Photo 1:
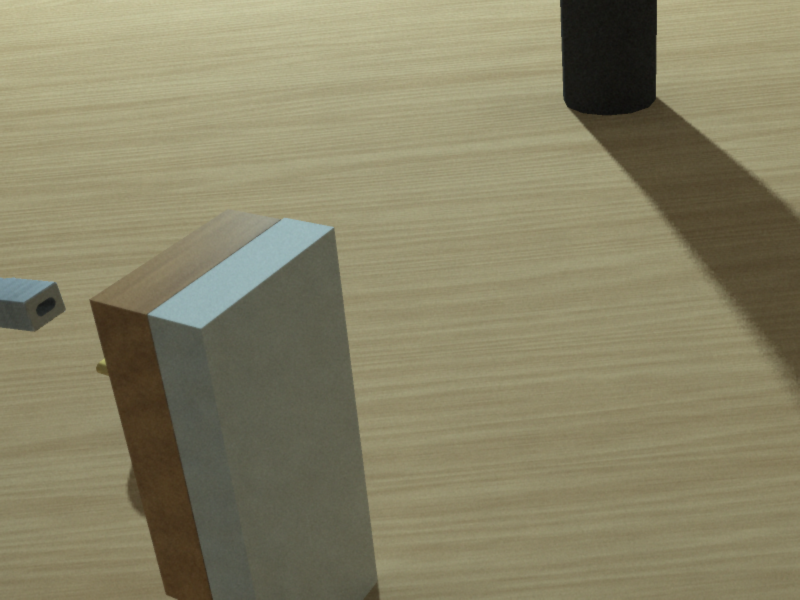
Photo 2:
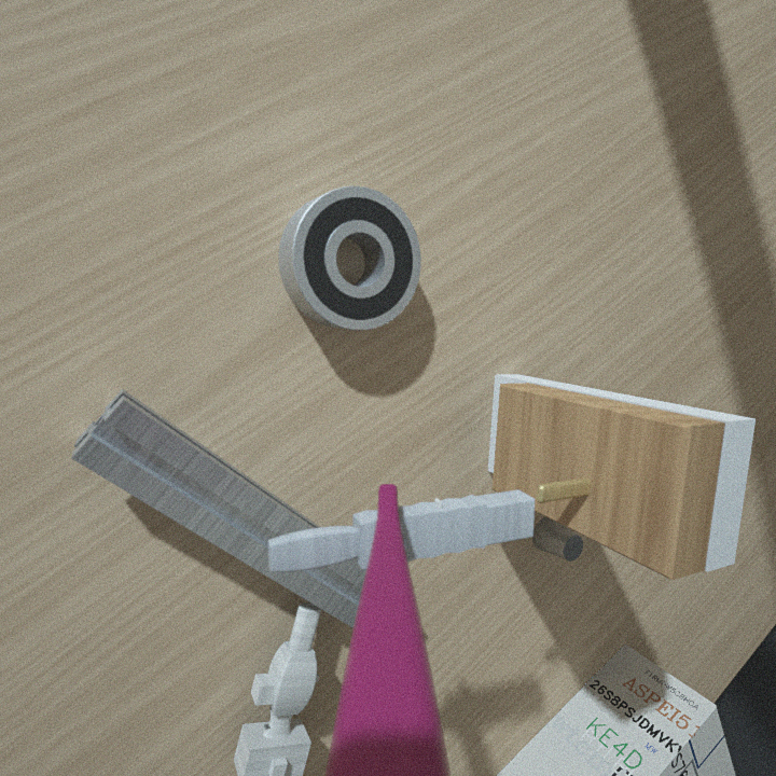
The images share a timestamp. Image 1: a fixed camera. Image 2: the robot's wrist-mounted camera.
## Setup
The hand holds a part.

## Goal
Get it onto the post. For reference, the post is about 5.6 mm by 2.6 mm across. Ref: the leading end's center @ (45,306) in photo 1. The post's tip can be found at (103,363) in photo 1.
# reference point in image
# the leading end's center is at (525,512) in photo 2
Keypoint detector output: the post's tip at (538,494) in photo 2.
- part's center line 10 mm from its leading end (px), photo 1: (14,303)
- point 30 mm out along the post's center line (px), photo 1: (9,335)
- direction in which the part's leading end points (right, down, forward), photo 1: [0.87, 0.08, -0.48]
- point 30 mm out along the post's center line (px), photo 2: (452,507)
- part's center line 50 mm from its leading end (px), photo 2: (340,544)
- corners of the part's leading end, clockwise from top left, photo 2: (518,489), (535,498), (533,537), (516,526)
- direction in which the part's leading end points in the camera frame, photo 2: [0.93, -0.06, 0.35]
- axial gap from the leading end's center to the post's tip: 15 mm
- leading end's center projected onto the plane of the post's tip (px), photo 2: (566,505)
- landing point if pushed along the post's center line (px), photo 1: (93,319)
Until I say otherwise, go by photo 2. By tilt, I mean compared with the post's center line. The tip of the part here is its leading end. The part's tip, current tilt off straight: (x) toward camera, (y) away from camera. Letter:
x
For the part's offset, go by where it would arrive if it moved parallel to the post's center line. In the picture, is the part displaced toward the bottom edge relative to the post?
Yes
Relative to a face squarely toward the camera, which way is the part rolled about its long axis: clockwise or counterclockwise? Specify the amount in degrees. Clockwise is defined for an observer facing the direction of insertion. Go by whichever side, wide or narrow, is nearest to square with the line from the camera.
clockwise, 27°
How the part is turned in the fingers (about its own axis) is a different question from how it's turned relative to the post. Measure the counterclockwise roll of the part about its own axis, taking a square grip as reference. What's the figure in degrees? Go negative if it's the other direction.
0
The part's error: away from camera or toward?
Toward the camera.
